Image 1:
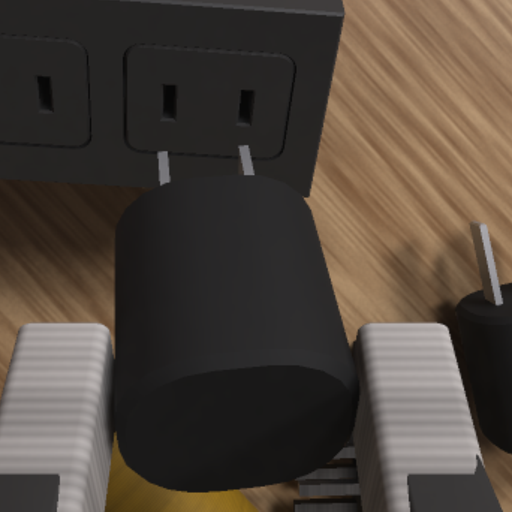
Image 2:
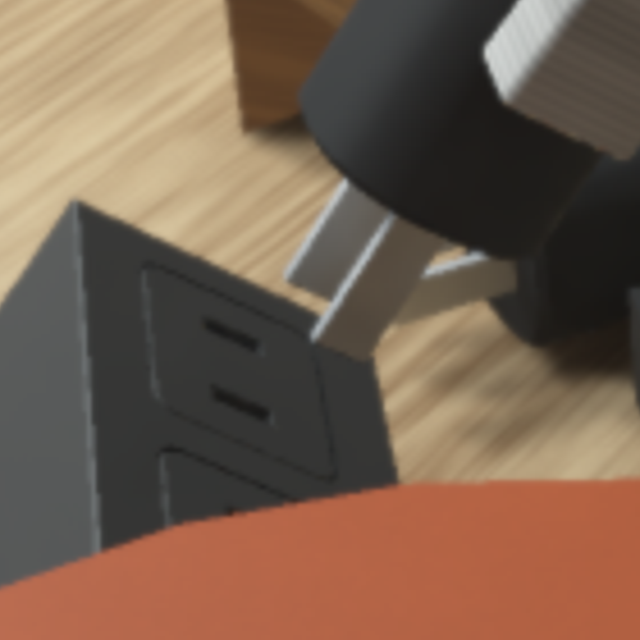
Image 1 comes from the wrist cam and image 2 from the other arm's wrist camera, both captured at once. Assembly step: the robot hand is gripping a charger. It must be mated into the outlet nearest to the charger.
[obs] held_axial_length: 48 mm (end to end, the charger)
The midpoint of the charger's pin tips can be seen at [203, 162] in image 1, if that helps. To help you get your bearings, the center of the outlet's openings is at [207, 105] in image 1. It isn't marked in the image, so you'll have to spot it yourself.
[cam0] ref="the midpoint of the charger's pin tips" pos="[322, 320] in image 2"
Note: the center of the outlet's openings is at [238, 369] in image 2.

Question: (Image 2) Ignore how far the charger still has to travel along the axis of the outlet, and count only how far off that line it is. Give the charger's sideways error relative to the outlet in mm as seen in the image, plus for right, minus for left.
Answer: +4.0 mm

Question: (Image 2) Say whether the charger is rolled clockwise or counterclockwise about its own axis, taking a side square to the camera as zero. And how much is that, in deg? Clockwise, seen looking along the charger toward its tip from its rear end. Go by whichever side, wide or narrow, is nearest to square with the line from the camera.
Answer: counterclockwise, 28°

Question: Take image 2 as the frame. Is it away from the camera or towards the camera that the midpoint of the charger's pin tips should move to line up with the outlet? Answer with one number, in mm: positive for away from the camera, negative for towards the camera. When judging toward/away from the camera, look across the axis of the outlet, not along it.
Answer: -1.7

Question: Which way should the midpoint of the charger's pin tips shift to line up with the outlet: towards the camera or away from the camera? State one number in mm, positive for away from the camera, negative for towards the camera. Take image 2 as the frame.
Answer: -1.7

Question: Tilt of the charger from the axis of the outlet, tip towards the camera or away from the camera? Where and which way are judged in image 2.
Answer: towards

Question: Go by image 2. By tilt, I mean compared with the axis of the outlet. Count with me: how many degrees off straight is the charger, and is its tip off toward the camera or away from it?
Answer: 6 degrees, toward the camera.

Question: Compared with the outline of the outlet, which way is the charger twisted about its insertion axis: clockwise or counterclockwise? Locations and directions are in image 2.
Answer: It's twisted counterclockwise.

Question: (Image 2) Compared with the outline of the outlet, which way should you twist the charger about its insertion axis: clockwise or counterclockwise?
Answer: Twist it clockwise.
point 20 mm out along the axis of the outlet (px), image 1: [203, 186]
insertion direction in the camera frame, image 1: [0.00, -0.63, 0.77]
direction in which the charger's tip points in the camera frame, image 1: [-0.12, -0.63, 0.77]
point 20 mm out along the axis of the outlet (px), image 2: [342, 226]
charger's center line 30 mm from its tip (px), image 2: [475, 84]
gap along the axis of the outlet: 9.4 mm
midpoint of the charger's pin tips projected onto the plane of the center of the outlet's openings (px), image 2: [273, 386]
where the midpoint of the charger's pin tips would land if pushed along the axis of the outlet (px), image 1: [205, 126]

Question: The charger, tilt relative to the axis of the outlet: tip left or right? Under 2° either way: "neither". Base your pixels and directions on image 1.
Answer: left
